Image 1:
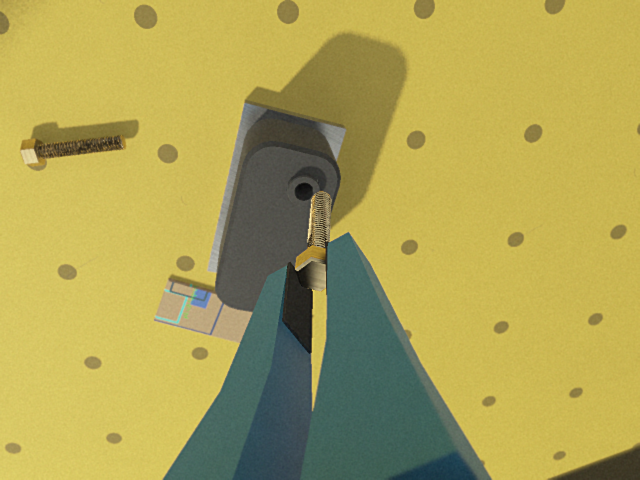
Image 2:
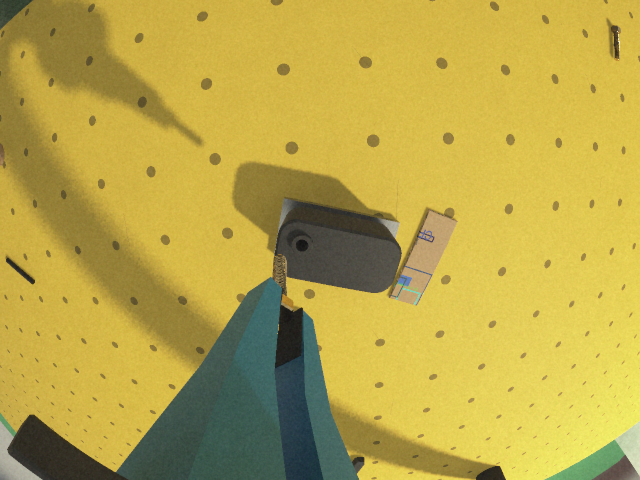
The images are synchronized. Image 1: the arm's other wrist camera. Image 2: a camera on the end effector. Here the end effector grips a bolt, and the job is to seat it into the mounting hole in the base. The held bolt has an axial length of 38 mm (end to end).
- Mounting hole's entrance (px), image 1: [304, 191]
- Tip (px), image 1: [321, 199]
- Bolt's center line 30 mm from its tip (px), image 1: [317, 257]
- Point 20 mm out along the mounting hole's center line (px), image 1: [309, 215]
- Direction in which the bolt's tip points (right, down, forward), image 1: [0.04, -0.55, 0.84]
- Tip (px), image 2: [279, 259]
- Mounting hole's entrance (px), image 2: [301, 245]
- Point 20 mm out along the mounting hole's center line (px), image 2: [299, 260]
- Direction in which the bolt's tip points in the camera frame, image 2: [-0.11, -0.45, 0.89]
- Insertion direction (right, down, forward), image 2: [0.01, -0.32, 0.95]
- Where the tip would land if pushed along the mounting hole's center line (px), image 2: [286, 240]
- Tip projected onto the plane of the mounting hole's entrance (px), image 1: [313, 169]
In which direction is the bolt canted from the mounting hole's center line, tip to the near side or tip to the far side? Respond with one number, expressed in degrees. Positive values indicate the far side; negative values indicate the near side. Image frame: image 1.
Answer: -4
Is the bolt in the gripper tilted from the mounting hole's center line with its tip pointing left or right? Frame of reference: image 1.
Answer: Right
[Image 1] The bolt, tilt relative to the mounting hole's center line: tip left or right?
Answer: Right
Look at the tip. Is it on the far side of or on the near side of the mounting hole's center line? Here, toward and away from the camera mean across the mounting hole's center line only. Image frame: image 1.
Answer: Near side
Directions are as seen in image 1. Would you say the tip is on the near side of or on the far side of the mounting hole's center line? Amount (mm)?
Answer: Near side, 7.1 mm
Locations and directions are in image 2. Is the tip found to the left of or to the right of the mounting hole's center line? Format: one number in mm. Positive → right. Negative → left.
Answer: -8.7
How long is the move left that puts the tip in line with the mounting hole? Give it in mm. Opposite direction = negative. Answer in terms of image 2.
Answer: -8.7
